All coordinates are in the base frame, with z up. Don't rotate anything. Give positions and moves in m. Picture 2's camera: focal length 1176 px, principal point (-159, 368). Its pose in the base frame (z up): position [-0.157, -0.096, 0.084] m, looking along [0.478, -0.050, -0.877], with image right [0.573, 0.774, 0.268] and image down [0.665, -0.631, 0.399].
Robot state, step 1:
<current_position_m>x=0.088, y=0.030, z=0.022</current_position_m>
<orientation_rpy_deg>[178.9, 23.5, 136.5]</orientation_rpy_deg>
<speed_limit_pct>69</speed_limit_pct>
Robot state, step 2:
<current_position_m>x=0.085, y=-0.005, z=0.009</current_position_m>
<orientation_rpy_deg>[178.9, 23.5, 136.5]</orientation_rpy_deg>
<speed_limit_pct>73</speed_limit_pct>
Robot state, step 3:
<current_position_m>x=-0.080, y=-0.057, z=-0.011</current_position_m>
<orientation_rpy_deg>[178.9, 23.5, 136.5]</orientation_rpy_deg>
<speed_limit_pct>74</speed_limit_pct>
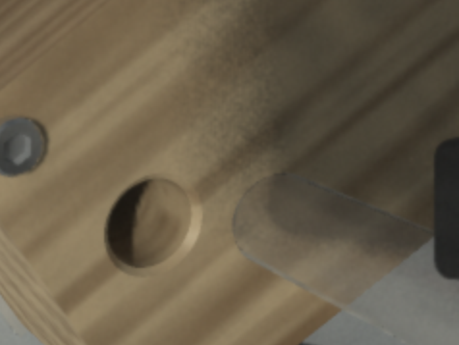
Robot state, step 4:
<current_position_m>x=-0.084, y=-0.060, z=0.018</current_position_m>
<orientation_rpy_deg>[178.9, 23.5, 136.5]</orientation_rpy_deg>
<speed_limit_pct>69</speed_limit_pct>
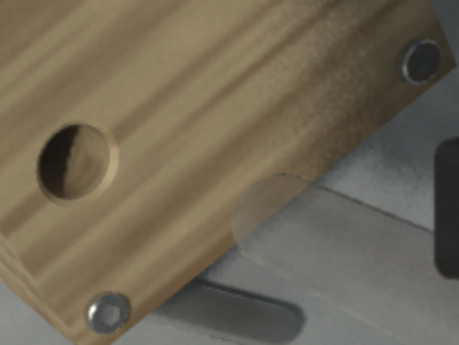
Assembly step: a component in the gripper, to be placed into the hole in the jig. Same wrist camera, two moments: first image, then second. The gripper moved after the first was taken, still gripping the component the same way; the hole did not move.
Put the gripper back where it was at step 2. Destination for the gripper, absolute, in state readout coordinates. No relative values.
x=0.085, y=-0.005, z=0.009
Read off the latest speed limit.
69%
